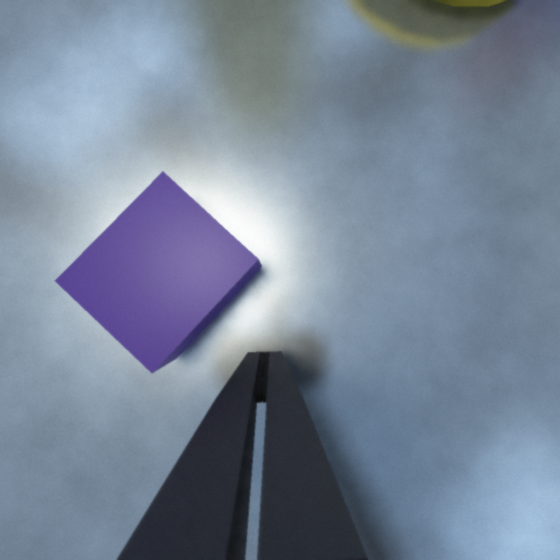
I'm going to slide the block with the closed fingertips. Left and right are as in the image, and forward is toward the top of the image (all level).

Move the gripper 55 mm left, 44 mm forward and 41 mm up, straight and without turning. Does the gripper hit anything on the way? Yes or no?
Yes
